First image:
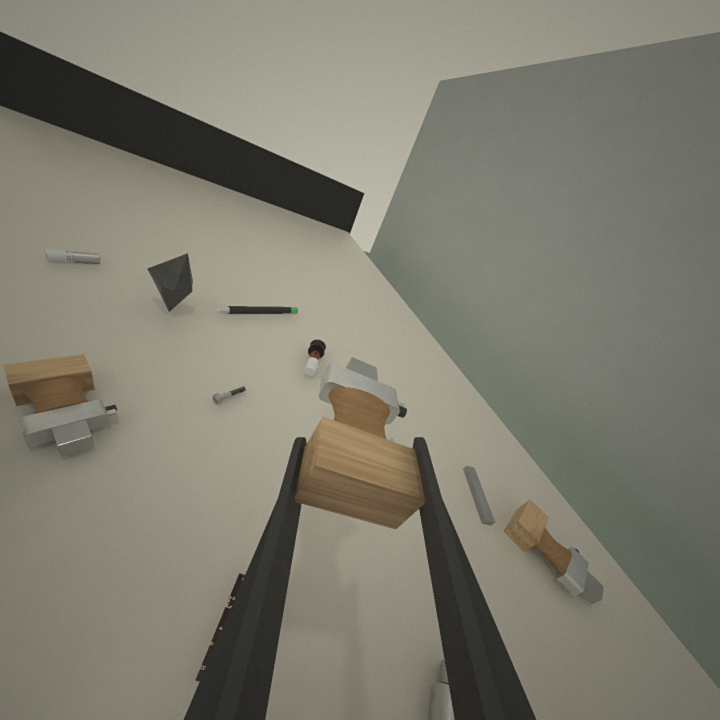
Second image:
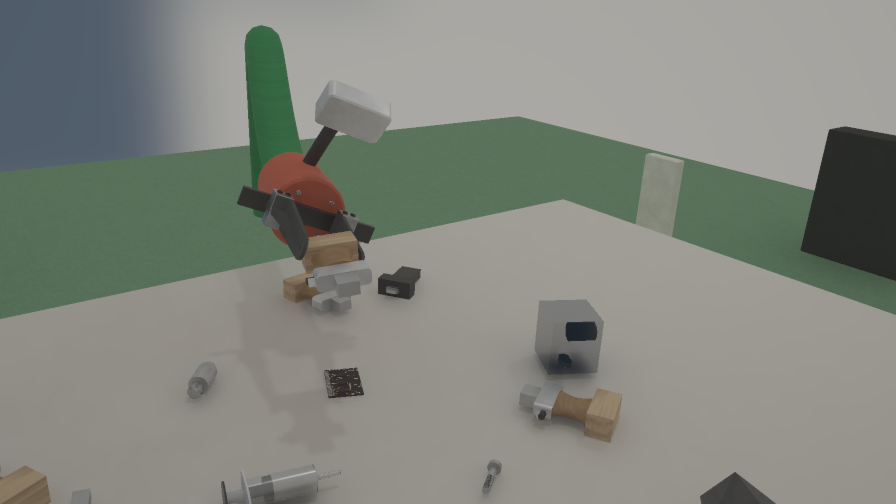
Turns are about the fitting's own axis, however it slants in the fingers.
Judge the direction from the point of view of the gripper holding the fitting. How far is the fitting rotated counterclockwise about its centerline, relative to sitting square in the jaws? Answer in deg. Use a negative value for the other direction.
-27
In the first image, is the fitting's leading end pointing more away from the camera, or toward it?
Away
